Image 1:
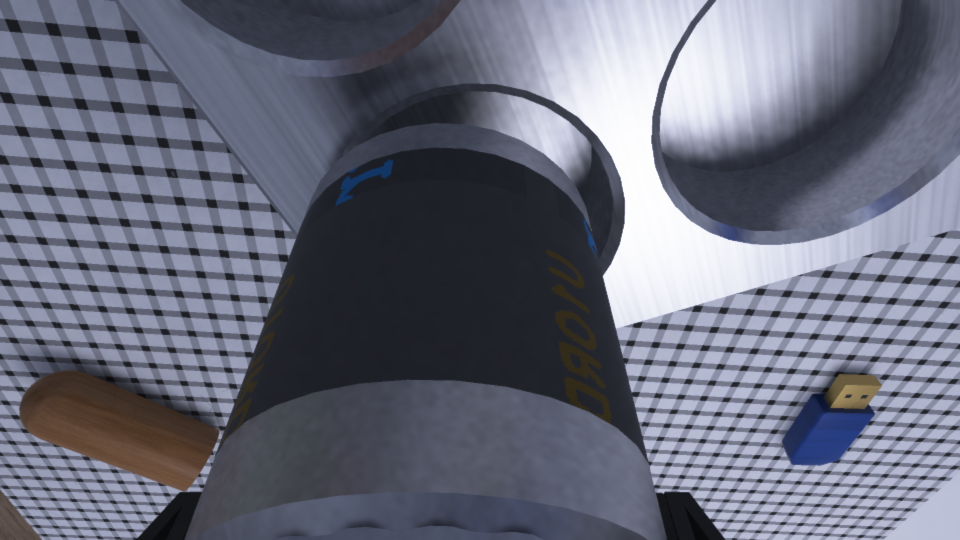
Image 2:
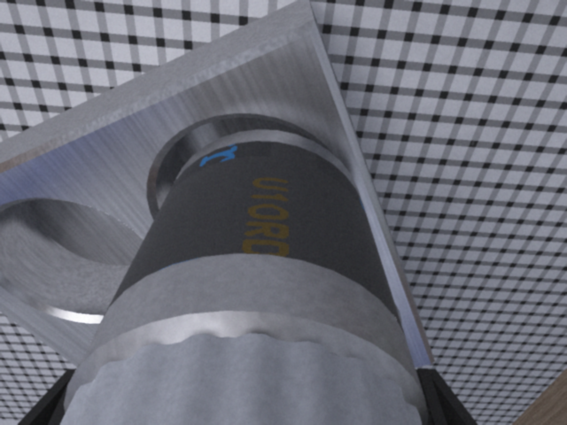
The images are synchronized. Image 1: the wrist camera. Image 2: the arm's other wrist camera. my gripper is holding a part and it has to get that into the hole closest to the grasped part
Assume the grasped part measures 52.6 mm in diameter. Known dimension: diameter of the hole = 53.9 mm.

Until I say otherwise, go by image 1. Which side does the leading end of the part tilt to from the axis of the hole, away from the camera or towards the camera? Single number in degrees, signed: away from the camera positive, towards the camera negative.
-6

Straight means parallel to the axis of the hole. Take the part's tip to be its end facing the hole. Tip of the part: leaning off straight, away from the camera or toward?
Toward

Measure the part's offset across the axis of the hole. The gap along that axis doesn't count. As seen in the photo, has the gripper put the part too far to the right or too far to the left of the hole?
It has put it too far to the left.

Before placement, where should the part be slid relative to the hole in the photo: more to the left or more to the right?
It should be slid more to the right.

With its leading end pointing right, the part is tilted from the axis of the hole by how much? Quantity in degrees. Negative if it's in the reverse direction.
-1
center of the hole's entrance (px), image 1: (476,230)
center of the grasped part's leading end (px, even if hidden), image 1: (449,243)
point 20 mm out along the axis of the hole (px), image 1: (476,296)
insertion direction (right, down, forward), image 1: [0.00, -0.61, 0.79]
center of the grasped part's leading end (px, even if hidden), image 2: (266,217)
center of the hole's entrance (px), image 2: (249,207)
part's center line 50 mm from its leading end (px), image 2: (252,377)
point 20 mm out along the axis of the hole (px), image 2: (243,256)
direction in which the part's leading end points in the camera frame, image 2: [0.01, -0.53, 0.85]
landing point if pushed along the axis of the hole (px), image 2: (266,207)
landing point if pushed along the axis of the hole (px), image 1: (450,230)

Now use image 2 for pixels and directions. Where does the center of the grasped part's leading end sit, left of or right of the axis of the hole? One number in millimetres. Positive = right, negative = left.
+5.1

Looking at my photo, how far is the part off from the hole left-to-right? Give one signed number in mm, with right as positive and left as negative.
+5.1 mm
